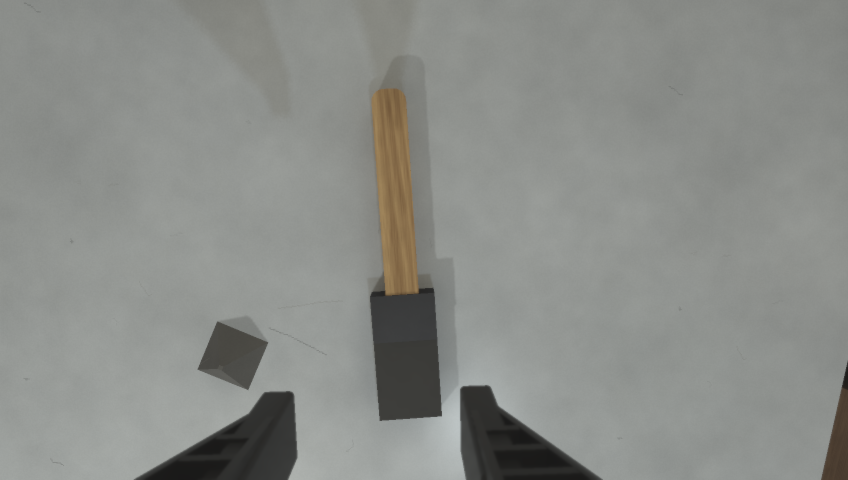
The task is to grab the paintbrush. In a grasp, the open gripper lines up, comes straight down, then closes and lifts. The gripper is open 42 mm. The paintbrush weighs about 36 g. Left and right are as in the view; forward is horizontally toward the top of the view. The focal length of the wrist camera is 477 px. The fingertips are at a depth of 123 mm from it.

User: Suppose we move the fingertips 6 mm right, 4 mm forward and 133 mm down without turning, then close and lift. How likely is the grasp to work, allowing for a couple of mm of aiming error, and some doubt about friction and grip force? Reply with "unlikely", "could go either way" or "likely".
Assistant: unlikely
